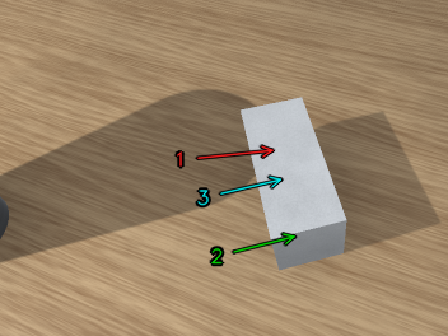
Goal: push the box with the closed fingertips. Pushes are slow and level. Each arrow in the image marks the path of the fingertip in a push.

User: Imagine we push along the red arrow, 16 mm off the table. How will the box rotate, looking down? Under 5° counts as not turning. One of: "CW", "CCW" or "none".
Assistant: CW
